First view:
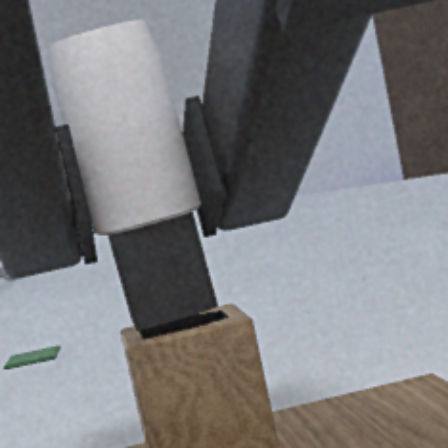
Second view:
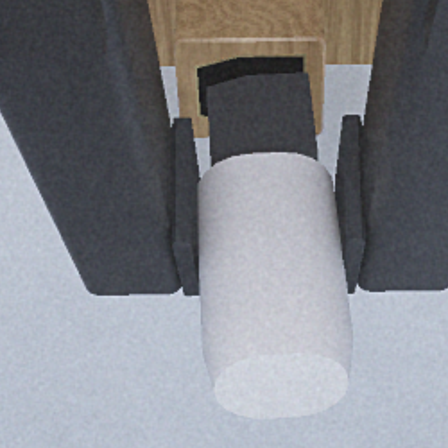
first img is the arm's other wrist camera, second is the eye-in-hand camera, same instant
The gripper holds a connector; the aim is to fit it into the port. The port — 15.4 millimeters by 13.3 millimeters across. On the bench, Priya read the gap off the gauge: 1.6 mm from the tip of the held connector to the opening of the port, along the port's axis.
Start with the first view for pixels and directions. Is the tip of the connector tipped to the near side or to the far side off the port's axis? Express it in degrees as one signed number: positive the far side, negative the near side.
0
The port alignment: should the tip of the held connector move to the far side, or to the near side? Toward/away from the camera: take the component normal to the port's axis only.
Near side
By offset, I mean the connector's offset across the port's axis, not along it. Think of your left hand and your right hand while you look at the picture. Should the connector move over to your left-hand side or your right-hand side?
It should move over to the right-hand side.
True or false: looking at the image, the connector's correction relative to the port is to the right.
True
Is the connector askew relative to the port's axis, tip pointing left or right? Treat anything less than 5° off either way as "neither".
neither
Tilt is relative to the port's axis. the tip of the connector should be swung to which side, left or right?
left
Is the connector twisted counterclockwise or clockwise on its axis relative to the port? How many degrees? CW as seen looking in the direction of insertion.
0°
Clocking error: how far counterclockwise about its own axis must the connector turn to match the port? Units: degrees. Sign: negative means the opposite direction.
0
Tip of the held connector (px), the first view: x=174, y=315
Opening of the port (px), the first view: x=183, y=323
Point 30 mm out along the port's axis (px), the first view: x=146, y=155
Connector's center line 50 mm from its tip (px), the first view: x=97, y=36
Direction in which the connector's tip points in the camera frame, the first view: [0.26, 0.96, 0.11]
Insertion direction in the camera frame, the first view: [0.21, 0.97, 0.11]
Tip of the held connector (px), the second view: x=257, y=105
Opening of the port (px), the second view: x=250, y=91
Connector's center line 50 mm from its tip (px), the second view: x=281, y=384
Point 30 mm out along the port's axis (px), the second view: x=251, y=245
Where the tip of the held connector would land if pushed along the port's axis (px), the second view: x=257, y=98
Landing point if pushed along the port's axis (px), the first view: x=176, y=323
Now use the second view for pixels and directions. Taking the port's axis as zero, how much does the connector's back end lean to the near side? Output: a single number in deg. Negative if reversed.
0
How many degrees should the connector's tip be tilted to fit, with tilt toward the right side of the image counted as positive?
3°
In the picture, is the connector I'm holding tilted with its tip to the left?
Yes
